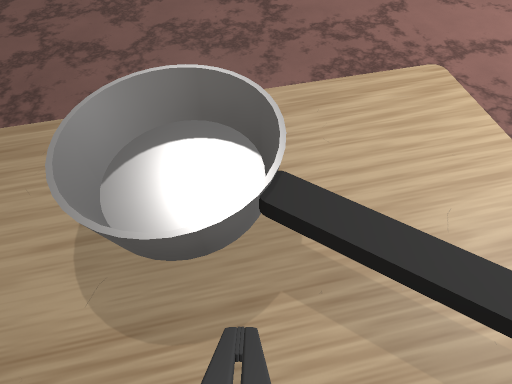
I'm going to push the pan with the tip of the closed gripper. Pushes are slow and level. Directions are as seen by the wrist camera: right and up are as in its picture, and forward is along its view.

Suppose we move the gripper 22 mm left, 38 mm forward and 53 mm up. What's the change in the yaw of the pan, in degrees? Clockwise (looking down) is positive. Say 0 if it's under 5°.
0

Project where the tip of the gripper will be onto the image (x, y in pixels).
[205, 210]

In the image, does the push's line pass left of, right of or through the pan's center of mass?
Through it
